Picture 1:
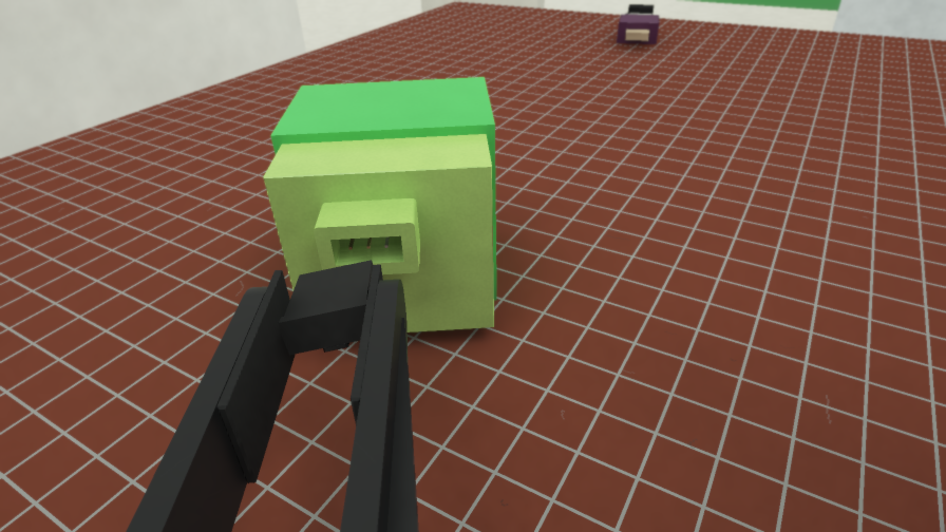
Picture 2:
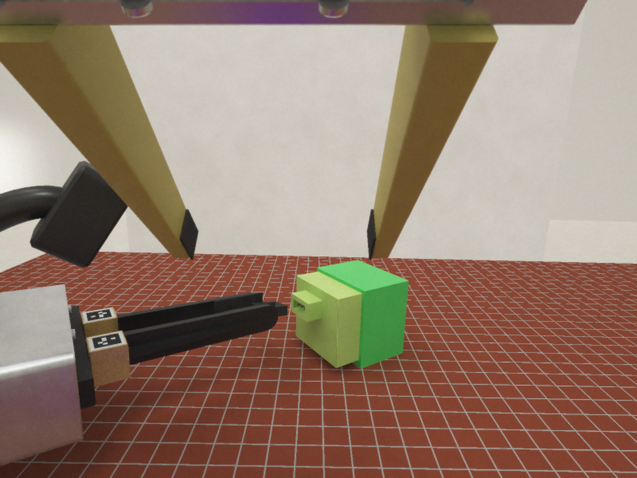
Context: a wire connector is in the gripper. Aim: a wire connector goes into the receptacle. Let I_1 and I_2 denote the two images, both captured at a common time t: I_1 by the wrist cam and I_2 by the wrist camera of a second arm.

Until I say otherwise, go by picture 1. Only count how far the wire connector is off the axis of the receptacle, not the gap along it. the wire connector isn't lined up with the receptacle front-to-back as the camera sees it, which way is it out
back, away from the camera
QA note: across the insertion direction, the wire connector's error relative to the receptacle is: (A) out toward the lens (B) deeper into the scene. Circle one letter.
B
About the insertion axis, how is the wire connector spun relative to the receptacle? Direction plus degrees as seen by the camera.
CCW 8°
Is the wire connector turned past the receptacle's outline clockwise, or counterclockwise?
counterclockwise
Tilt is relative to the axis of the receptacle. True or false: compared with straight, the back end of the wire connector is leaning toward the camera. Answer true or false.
true
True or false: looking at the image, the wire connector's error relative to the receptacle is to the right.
False
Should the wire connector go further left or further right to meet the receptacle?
right
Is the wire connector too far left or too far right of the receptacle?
left
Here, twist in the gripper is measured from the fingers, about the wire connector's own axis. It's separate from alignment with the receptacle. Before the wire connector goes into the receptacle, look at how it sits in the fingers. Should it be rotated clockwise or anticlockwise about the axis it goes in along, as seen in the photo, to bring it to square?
It should be rotated clockwise.
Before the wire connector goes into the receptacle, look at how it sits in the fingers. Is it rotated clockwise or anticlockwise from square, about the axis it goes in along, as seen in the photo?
It's rotated anticlockwise from square.
